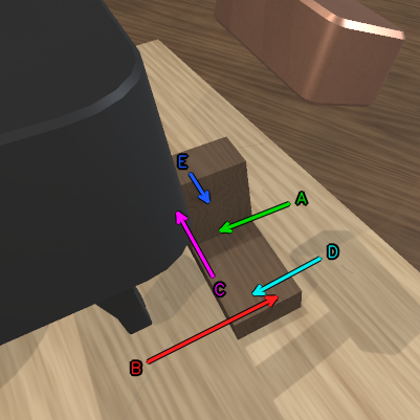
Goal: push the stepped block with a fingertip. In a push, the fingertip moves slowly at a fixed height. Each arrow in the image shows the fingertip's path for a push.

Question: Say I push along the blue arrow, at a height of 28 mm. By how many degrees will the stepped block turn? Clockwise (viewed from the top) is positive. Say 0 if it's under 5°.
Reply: 0

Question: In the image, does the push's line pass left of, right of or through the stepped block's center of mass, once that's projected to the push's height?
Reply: Through it

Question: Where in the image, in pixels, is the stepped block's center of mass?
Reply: (224, 233)

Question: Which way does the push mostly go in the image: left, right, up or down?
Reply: down

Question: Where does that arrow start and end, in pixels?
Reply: From (190, 174) to (207, 201)
